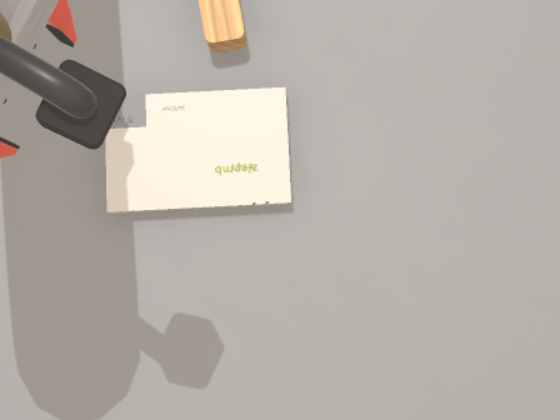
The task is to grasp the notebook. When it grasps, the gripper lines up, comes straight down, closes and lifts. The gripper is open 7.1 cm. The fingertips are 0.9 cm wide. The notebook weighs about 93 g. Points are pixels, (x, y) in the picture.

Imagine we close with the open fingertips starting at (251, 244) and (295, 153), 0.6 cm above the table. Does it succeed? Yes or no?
No
